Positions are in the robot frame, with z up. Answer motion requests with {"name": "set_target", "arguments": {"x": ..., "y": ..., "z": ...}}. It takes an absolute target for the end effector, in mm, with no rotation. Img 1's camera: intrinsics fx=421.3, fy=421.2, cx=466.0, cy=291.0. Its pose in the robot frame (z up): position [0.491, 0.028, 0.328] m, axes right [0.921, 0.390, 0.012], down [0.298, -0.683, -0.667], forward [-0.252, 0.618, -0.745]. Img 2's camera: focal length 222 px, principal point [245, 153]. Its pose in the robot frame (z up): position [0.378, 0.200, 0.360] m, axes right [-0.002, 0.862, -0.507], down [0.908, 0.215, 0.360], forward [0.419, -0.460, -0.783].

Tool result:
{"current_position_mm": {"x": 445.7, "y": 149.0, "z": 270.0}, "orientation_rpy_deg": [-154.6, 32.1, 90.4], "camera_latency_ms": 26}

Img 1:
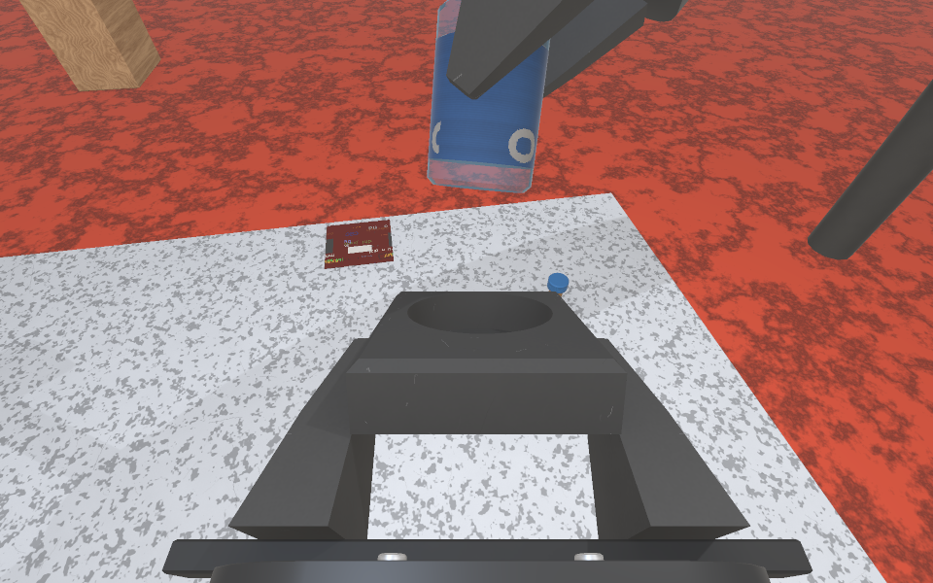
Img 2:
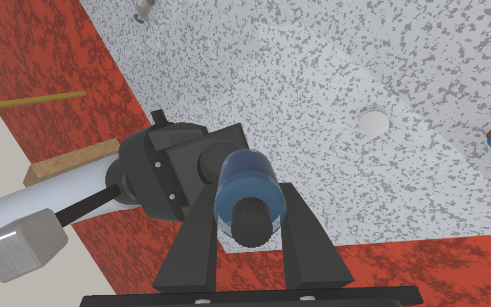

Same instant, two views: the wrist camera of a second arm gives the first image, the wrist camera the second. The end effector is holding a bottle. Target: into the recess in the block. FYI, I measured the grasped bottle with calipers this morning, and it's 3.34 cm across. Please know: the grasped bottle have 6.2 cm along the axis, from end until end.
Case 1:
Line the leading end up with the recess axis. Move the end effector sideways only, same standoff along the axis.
{"name": "set_target", "arguments": {"x": 451.8, "y": 134.5, "z": 280.7}}
